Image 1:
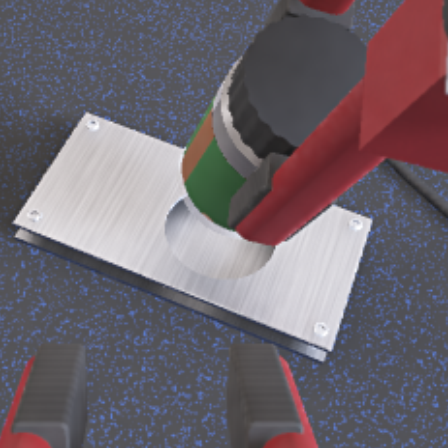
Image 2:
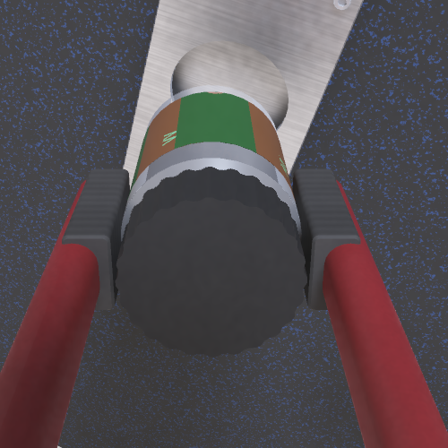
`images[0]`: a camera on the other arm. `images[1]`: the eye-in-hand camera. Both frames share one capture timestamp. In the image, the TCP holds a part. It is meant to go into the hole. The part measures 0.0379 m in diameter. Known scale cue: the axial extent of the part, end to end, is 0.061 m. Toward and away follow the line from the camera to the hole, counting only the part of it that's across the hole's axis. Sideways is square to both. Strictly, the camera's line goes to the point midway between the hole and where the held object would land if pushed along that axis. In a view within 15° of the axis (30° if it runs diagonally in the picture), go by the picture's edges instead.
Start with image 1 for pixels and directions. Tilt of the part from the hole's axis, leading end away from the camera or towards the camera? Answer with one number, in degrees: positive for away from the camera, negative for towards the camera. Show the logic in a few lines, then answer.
Leading end at (235, 183)
50 mm back along its center line: (298, 105)
If it were straight, that would be at (271, 59)
The difference has a component of 30.2 px towards the camera
At about 2.8 px/mm, that's 30.2 / 2.8 = 10.8 mm
Its back end leans asin(10.8 / 50) = 12° that way, so its leading end points away from the camera
Answer: 12

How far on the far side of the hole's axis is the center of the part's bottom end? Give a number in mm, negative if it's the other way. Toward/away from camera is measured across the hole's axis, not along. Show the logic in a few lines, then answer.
Image 1: leading end at (235, 183), hole at (221, 231)
Image 2: leading end at (211, 146), hole at (228, 96)
Let g be the gap along the axis, d the offset away from image 1's camera, and s the offset to the right in image 1
s ≈ 0.0 mm
In image 1 it looks 15.5 mm out along the axis: 0.59 g + 0.81 d = 15.5
In image 2 it looks 1.6 mm across the axis (right is positive): -0.97 d - 0.22 s = 1.6
Solving: g = 28.5 mm, d = -1.6 mm
Answer: -1.6

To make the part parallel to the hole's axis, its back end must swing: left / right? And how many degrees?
left, 11°

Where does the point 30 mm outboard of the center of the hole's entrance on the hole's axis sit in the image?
(236, 176)

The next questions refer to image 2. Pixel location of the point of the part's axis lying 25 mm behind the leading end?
(211, 189)

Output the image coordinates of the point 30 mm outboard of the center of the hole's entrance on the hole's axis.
(204, 147)

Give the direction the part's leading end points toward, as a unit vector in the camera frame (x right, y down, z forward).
[0.00, -0.36, 0.93]

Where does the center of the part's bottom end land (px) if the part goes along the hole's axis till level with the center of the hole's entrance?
(232, 98)

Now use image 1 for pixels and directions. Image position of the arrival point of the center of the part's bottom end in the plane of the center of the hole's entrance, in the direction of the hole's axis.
(220, 234)
